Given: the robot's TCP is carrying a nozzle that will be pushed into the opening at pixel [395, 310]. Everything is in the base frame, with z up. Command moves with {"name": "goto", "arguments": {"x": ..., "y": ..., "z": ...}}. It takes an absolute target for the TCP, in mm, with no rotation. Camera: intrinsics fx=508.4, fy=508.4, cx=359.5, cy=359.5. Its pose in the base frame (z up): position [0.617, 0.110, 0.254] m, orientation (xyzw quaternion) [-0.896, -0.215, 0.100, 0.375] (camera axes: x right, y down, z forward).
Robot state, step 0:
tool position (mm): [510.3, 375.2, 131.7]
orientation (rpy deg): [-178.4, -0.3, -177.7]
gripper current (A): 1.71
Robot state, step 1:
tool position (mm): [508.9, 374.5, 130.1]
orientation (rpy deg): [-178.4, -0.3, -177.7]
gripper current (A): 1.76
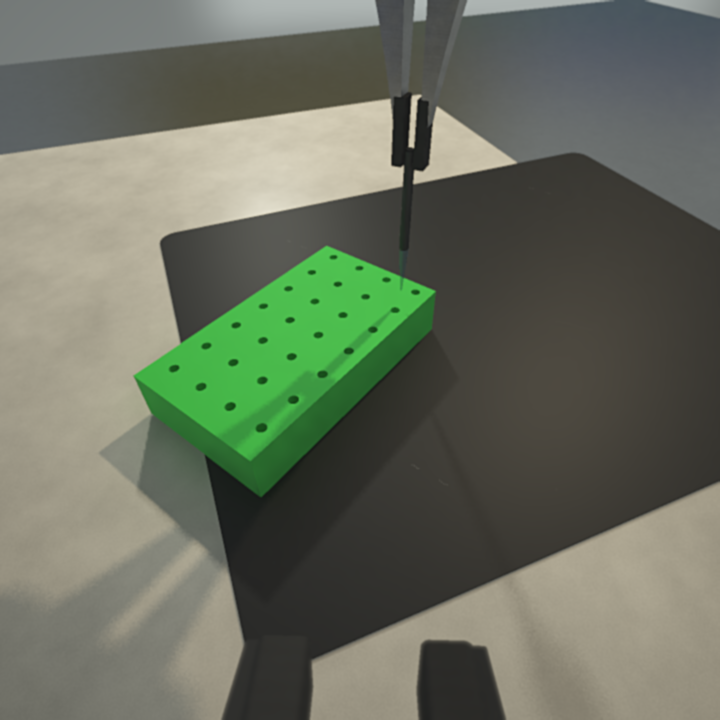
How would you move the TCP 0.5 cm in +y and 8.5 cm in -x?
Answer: {"name": "goto", "arguments": {"x": 423.9, "y": 379.5, "z": 130.1}}
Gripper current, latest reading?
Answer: 1.76 A
